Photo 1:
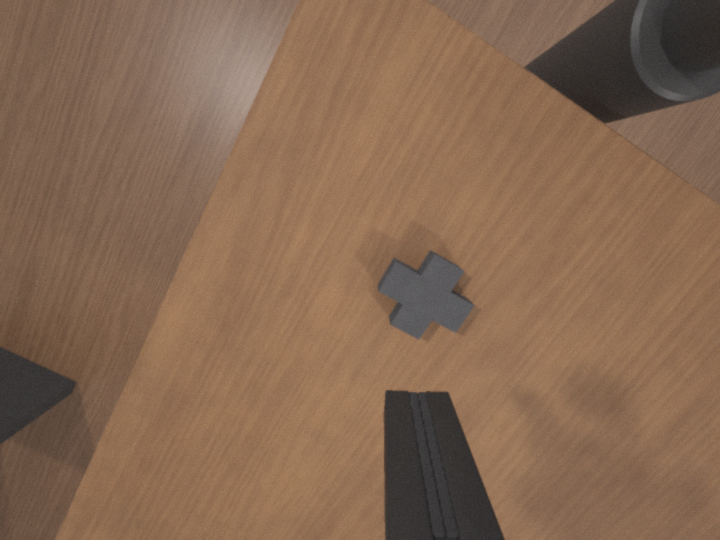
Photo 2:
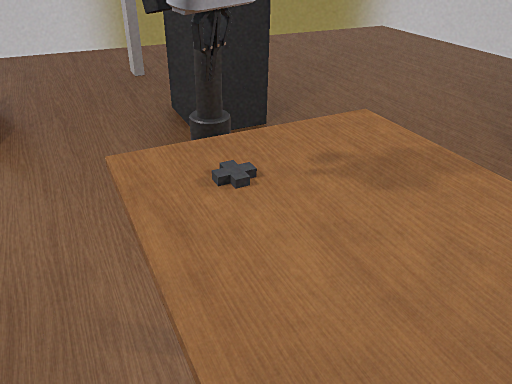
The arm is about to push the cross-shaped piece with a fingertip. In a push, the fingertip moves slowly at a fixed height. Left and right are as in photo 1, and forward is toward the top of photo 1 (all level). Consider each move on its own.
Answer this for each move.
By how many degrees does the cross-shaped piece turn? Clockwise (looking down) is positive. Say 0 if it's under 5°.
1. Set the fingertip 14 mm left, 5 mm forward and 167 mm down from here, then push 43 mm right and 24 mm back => 0
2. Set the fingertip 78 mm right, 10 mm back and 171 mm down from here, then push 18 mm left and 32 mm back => 34
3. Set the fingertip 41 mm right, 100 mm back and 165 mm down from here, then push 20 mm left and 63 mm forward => 21
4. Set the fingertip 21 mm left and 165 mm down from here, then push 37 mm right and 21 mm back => -13
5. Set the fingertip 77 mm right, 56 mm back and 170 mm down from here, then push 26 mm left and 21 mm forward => 0
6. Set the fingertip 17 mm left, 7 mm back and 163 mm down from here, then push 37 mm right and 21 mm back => -22
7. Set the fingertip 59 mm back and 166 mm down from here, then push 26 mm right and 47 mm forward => 23
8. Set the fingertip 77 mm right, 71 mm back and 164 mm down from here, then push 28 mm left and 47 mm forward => -25
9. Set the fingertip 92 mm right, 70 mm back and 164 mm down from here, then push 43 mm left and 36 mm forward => 0
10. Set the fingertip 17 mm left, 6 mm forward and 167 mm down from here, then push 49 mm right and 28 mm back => 0
